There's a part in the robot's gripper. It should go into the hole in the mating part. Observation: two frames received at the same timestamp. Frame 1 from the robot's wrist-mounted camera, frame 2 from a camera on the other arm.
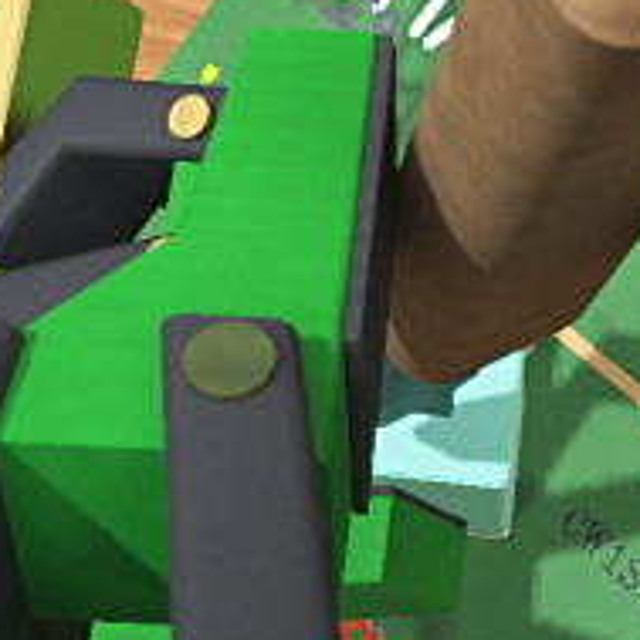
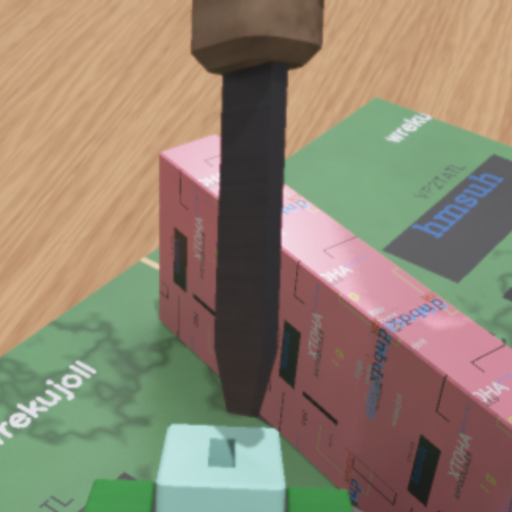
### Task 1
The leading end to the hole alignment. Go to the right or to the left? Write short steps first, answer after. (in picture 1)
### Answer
Leading end at [407, 409], hole at [392, 392]
Gap along the axis ≈ 4.4 mm
Pushed straight in, it lands at [409, 420]
Its miss has a component of 16.9 px to the right
Scale that way ≈ 11.19 px/mm
Offset = 16.9 / 11.19 = 1.5 mm
=> Left
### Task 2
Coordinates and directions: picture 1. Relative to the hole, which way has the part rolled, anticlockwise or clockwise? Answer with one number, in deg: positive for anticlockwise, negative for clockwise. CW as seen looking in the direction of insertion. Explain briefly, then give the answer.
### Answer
Across its leading end, its midline runs from [404, 403] to [410, 415]
Matched to the hole, that would run from [408, 402] to [406, 416]
So it's rolled about 34° anticlockwise
=> 34
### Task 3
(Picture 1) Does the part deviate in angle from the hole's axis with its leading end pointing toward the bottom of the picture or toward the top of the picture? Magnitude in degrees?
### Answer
Up, 1°
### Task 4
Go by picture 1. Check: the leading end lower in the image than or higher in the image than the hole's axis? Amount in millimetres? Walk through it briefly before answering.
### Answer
Leading end at [407, 409], hole at [392, 392]
Gap along the axis ≈ 4.4 mm
Pushed straight in, it lands at [409, 420]
Its miss has a component of 27.6 px toward the bottom of the picture
Scale that way ≈ 11.09 px/mm
Offset = 27.6 / 11.09 = 2.5 mm
=> Lower, 2.5 mm
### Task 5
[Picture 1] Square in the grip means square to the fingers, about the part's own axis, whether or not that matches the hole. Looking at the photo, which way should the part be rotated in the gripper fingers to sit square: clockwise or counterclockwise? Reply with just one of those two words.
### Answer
clockwise
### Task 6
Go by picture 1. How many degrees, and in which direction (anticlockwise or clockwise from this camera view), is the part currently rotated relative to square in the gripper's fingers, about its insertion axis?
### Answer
30°, anticlockwise
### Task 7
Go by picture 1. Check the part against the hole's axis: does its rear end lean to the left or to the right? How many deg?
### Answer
Right, 9°
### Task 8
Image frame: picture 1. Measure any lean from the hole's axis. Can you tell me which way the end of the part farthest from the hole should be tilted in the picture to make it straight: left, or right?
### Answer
Left
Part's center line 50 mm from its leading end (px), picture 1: [493, 254]
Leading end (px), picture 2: [242, 414]
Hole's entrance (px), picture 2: [222, 452]
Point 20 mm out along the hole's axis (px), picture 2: [228, 290]
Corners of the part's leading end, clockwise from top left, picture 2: [226, 412], [234, 411], [258, 417], [250, 417]
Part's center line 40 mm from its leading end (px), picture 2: [254, 76]
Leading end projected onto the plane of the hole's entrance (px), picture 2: [240, 448]
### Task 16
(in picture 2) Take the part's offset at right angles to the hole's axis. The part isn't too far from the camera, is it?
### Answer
Yes, it is.
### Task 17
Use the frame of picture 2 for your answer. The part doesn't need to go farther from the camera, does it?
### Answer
No, it doesn't.
